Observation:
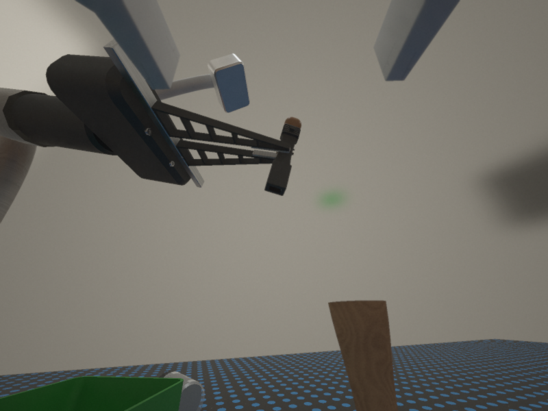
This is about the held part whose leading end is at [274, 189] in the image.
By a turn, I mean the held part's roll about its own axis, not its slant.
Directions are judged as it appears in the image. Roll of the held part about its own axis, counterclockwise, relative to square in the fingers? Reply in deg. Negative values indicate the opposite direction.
-14
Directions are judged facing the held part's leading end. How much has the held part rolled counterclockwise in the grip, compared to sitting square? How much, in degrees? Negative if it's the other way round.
-14
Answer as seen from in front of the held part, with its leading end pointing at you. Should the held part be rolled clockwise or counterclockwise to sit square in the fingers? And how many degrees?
14° counterclockwise
